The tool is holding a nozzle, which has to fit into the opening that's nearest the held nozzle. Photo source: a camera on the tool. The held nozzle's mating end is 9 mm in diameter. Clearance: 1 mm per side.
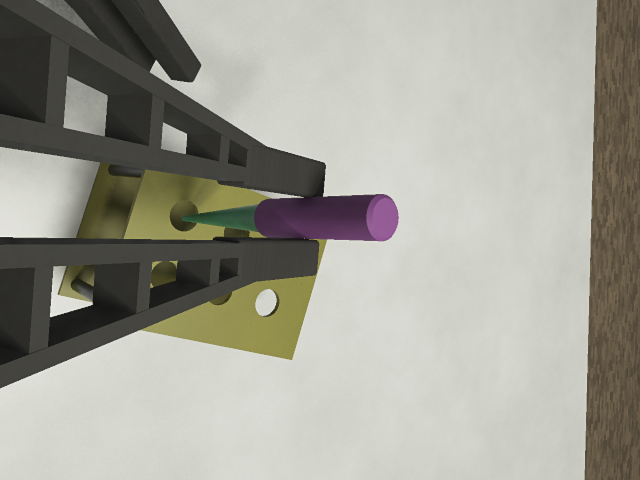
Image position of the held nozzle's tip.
[184, 218]
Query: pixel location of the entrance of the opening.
[184, 215]
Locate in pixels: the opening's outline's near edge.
[170, 213]
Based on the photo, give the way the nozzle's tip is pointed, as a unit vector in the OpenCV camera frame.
[-0.67, -0.02, 0.74]
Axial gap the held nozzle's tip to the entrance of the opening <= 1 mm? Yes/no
Yes
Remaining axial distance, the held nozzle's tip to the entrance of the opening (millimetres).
0.3 mm
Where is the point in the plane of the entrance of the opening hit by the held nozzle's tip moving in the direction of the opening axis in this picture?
[183, 218]
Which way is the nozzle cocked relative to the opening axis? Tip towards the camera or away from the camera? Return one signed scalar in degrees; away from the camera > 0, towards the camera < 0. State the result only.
-5
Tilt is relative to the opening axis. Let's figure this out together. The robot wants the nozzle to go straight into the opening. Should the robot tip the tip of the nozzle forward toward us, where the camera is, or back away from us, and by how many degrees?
Back away from us, 5 degrees.
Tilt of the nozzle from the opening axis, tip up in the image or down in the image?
Down
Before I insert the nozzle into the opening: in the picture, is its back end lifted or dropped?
Lifted
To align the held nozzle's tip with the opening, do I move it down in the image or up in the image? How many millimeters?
Up, 0.9 mm
